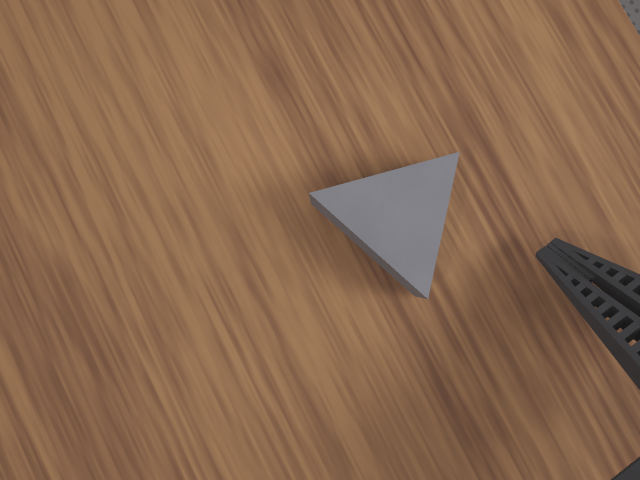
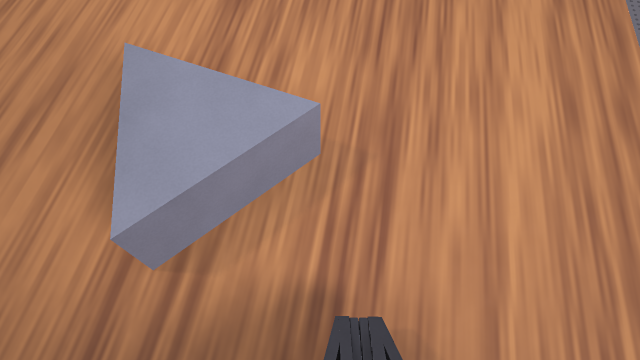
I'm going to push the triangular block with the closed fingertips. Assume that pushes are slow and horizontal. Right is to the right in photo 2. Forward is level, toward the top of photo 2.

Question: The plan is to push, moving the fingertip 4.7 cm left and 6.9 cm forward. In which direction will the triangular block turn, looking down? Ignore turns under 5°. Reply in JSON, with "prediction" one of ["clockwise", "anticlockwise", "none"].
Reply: {"prediction": "anticlockwise"}
